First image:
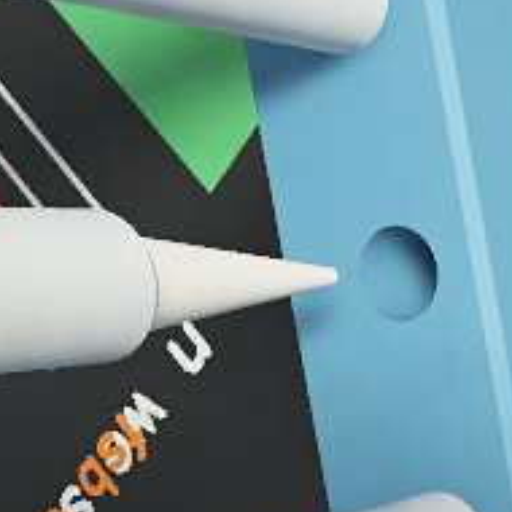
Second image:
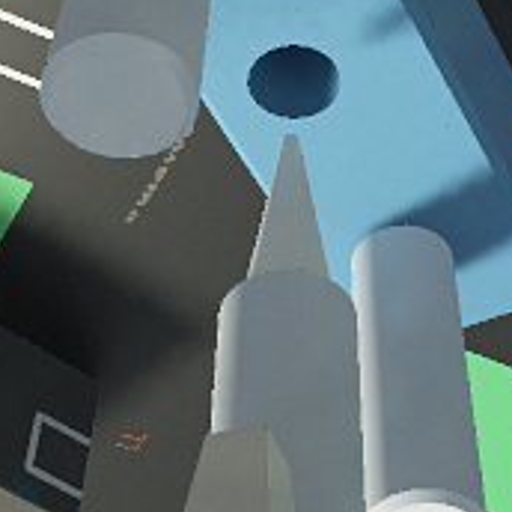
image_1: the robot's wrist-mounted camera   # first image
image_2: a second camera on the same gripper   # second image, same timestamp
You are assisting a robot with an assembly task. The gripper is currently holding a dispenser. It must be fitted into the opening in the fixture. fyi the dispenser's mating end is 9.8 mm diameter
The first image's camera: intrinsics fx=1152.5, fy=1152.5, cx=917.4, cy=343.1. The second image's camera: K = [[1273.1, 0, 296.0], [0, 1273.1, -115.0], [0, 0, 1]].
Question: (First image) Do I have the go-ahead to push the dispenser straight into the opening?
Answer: Yes. It's lined up and straight, so slide it straight in.
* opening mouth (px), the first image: [398, 273]
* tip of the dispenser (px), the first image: [330, 276]
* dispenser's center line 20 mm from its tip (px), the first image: [165, 283]
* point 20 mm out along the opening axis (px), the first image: [257, 279]
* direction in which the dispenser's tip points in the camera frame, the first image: [0.31, -0.09, 0.95]
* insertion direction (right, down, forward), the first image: [0.31, -0.09, 0.95]
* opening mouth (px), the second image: [294, 82]
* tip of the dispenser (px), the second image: [291, 140]
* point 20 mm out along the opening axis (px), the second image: [292, 195]
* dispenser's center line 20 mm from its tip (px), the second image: [289, 268]
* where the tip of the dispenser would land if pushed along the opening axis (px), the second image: [291, 83]
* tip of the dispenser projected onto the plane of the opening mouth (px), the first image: [400, 273]
